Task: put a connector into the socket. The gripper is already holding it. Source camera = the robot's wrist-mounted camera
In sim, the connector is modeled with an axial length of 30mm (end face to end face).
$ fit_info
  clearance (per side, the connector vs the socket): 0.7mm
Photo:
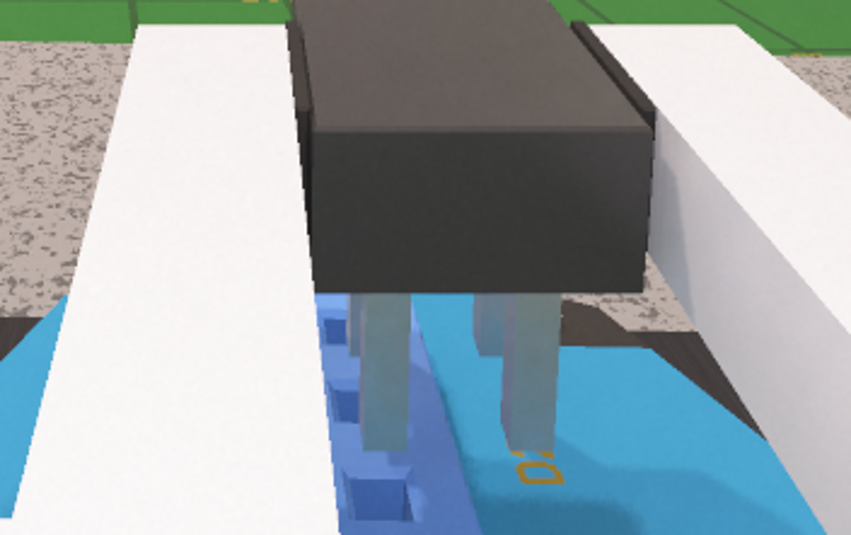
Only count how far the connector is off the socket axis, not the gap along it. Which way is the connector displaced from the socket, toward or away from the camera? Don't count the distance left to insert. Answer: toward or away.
toward
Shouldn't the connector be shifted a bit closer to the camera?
No
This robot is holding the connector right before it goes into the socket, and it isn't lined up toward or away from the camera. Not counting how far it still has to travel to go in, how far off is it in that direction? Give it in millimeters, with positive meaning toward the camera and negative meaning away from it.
+1 mm
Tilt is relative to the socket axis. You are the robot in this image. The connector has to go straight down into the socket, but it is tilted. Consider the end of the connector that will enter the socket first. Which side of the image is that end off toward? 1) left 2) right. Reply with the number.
2
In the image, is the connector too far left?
No
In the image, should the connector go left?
Yes
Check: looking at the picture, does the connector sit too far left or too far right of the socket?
Too far right
